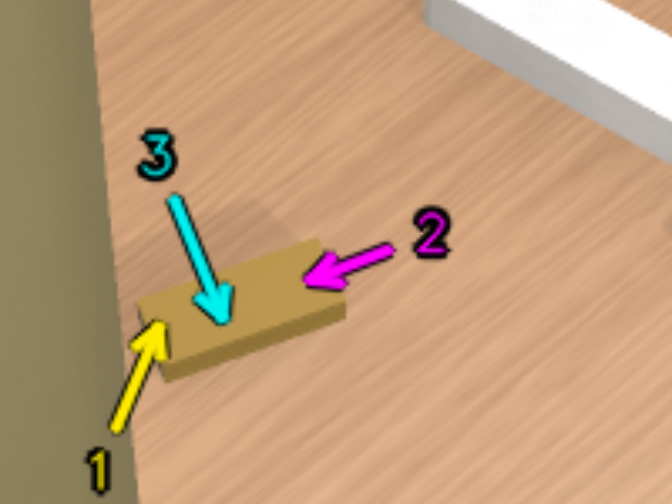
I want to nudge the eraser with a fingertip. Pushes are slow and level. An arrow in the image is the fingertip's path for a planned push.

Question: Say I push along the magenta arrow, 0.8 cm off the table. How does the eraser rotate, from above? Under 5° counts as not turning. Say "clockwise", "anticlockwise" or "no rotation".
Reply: no rotation
